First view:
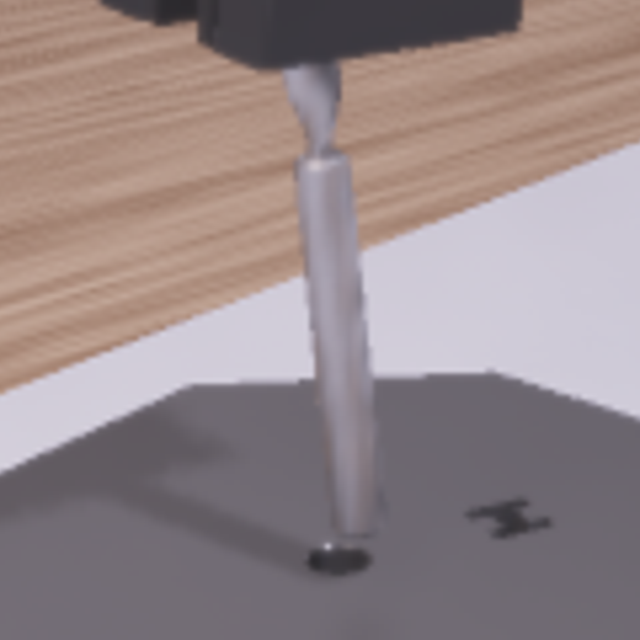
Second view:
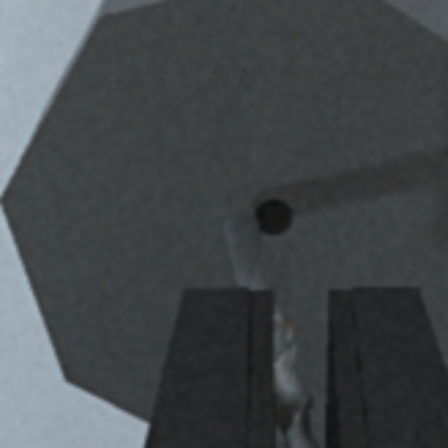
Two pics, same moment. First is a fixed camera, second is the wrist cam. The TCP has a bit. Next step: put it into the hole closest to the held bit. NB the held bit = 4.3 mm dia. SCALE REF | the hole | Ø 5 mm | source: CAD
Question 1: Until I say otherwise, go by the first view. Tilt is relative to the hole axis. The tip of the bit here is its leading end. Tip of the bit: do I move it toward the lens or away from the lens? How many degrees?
Away from the lens, 6°
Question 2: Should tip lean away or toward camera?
away
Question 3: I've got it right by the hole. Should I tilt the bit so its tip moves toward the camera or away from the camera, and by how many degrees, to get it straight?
Tip away from the camera, 6°
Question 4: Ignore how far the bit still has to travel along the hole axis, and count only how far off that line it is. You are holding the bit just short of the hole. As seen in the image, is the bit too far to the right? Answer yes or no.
Yes
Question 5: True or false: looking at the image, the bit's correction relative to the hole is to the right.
False
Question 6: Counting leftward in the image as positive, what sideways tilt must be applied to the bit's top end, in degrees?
-4°
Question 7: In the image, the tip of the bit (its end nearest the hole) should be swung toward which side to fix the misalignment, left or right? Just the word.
left
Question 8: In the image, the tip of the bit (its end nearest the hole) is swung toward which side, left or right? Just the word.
right
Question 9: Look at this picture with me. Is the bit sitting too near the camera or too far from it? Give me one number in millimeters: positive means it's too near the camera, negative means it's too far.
+3.9 mm
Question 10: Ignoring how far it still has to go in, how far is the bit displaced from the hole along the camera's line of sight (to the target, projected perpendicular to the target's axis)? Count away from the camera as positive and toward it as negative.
-3.9 mm
